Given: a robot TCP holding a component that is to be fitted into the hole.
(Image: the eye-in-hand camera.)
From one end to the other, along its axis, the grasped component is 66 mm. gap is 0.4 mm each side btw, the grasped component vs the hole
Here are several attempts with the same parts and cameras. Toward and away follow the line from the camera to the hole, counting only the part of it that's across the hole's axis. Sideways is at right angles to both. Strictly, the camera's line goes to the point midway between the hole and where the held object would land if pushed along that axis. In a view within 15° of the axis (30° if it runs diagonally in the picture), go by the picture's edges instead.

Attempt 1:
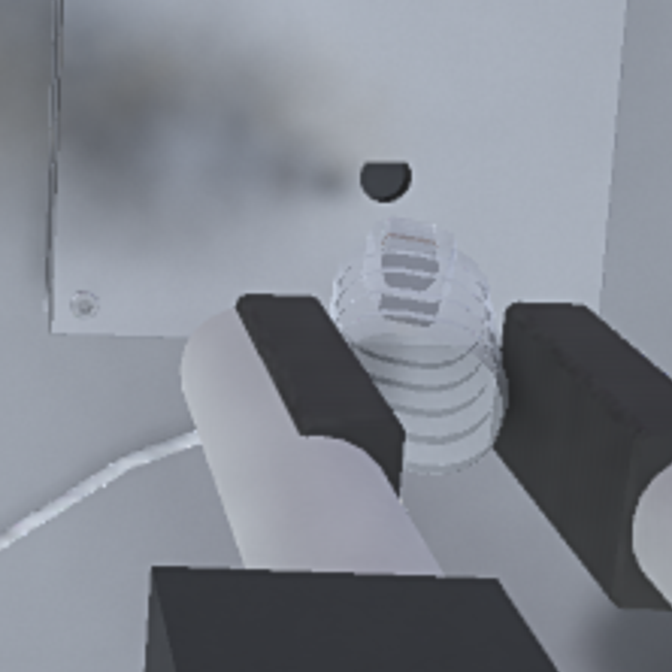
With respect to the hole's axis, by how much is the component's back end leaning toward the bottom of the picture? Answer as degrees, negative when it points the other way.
3.8
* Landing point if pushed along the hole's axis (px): (368, 204)

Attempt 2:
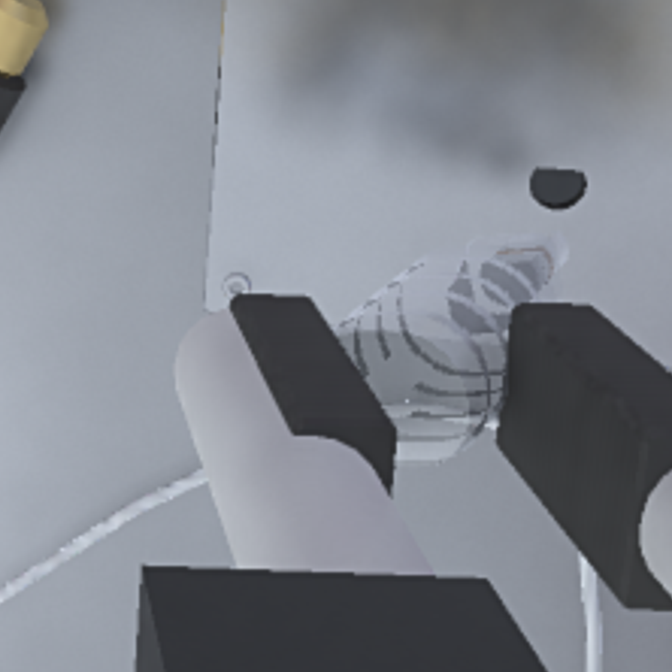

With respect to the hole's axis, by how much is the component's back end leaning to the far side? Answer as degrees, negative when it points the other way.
-9.7
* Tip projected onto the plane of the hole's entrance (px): (521, 199)

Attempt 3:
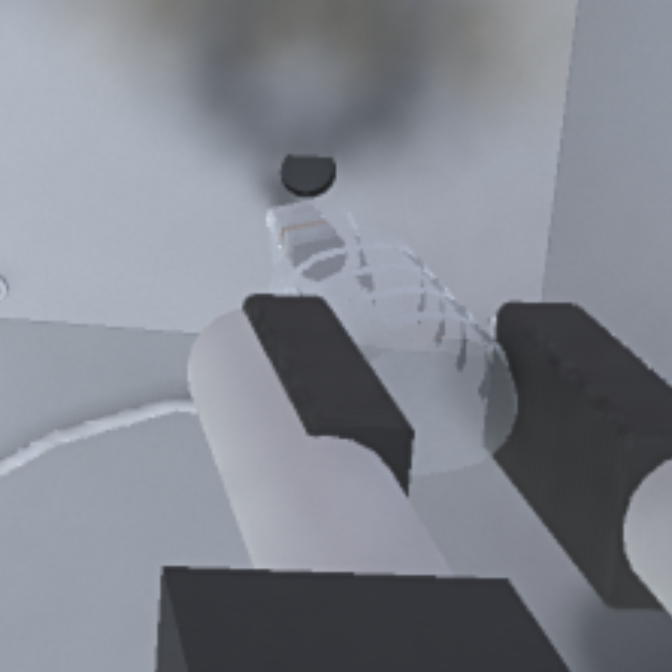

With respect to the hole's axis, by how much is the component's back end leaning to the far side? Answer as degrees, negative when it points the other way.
2.8
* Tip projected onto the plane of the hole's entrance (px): (287, 201)

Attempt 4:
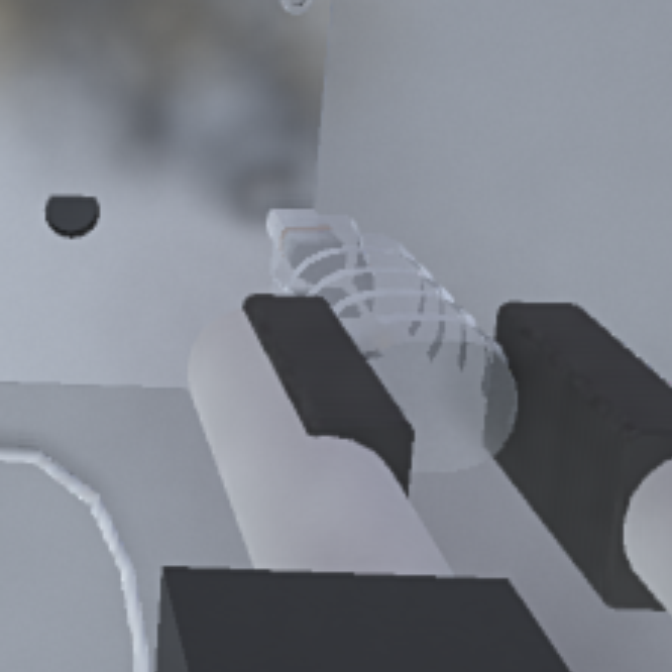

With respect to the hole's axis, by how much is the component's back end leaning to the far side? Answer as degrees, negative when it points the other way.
0.0
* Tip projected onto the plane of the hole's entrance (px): (290, 219)
